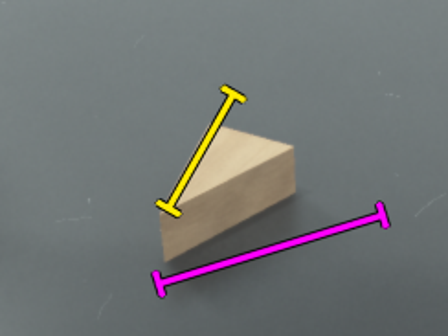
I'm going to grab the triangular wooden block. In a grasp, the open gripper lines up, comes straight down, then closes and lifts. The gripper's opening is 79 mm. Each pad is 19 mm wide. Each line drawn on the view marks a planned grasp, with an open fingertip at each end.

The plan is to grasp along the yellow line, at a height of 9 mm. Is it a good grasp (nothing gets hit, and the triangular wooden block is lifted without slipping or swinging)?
No
